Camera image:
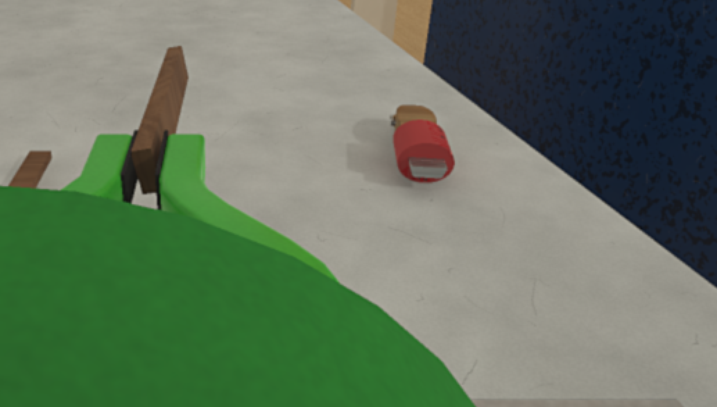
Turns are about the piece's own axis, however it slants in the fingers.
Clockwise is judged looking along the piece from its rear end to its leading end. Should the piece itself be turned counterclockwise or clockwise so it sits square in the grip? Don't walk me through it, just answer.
Clockwise

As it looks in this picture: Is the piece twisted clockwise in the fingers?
No
